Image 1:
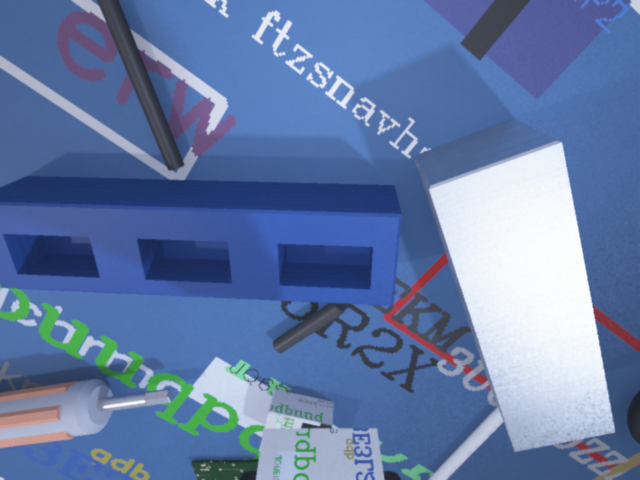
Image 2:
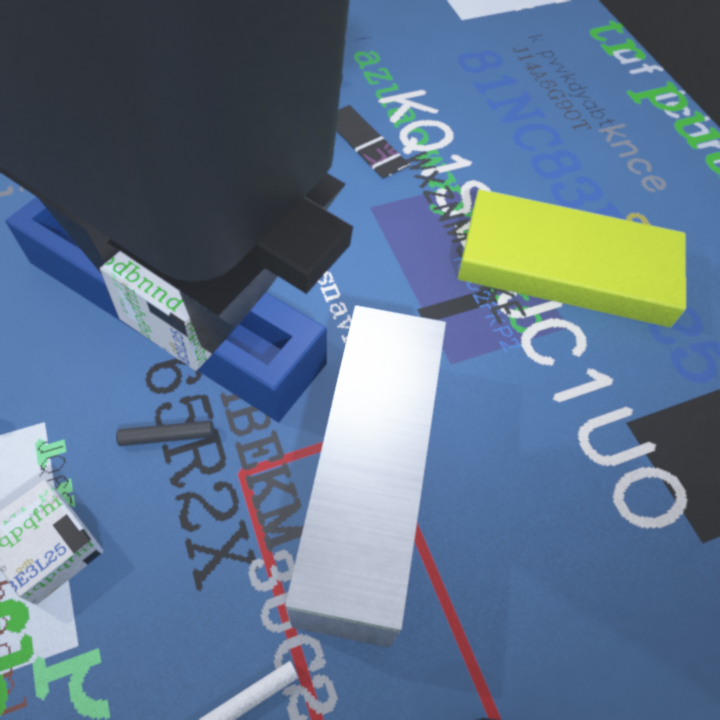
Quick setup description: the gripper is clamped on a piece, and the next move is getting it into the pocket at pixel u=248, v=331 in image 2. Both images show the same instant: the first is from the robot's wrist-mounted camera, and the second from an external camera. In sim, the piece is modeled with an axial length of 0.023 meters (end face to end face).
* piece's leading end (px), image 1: (320, 446)
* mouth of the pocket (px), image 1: (324, 266)
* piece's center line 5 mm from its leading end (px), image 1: (320, 465)
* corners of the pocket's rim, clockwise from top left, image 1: (277, 243), (373, 247), (370, 289), (279, 285)
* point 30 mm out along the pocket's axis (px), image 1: (315, 335)
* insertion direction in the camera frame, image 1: [0.08, -0.44, 0.90]
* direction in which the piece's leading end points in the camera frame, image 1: [0.00, -0.44, 0.90]
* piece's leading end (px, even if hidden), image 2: (174, 328)
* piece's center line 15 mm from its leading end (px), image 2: (166, 297)
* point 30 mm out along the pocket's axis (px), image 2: (238, 274)
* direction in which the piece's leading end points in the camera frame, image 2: [-0.11, 0.47, 0.87]
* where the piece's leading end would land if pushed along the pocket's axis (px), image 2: (197, 393)
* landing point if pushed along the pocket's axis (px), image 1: (329, 343)
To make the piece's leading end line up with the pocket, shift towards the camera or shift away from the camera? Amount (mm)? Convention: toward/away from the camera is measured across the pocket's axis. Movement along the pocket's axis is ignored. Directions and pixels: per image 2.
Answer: 18.1 mm away
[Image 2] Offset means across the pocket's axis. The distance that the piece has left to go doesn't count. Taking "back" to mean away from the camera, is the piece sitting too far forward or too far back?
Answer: too far forward
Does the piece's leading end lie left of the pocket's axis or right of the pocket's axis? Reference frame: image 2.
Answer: left
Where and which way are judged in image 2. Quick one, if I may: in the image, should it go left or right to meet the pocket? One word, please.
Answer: right
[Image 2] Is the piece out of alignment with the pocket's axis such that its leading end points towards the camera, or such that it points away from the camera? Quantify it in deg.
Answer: 3.5° away
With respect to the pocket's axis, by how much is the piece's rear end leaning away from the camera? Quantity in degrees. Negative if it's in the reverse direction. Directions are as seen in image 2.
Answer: -3.5
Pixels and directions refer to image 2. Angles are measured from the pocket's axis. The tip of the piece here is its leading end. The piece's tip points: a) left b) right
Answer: a
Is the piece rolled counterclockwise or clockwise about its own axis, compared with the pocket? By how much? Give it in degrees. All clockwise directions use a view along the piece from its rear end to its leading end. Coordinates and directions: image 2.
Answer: 0.0°
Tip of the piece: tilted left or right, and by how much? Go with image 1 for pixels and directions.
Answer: Left by 4.5°
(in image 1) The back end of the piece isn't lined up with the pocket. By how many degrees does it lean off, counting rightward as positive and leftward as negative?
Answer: +4.5°
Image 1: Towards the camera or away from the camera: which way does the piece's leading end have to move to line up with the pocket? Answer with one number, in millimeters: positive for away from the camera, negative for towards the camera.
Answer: -27.0
